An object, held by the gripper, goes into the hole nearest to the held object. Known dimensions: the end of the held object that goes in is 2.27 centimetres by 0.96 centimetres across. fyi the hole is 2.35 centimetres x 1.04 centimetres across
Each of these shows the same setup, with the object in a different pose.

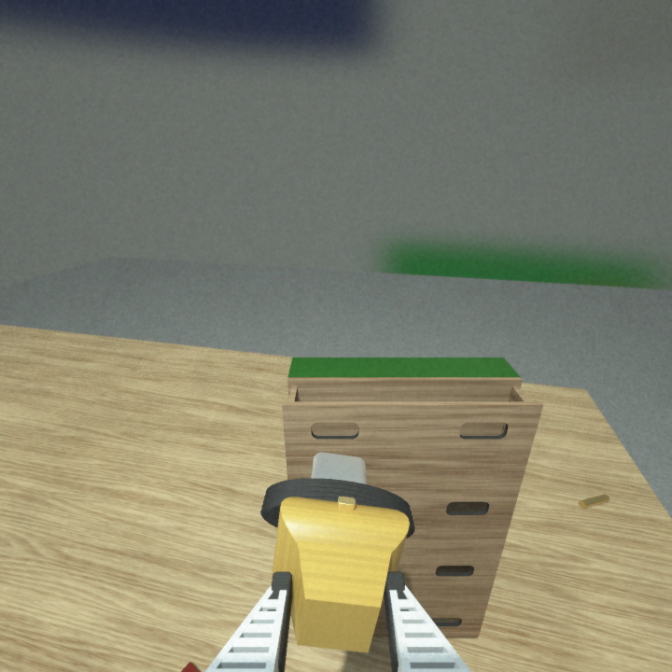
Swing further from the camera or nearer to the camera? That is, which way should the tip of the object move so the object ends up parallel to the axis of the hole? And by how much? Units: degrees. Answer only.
Nearer, 5 degrees
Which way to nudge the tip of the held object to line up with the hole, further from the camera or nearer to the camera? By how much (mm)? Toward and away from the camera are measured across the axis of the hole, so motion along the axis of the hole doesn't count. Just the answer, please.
Further, 0.9 mm
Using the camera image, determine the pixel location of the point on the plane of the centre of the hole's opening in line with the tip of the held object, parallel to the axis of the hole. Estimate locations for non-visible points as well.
(338, 429)
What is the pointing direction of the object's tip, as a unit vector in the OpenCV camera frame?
[0.01, -0.34, 0.94]

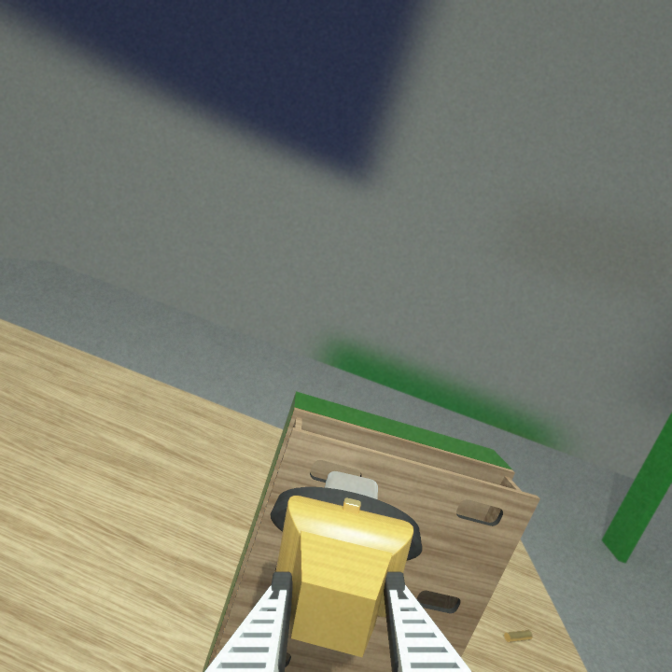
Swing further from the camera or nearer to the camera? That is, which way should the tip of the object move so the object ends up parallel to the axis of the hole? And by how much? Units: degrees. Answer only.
Nearer, 5 degrees
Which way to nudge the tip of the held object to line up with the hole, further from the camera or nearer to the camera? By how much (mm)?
Nearer, 2.8 mm
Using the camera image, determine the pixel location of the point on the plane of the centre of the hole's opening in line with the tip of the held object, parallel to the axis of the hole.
(350, 477)
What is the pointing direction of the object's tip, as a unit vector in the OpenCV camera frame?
[0.11, -0.16, 0.98]
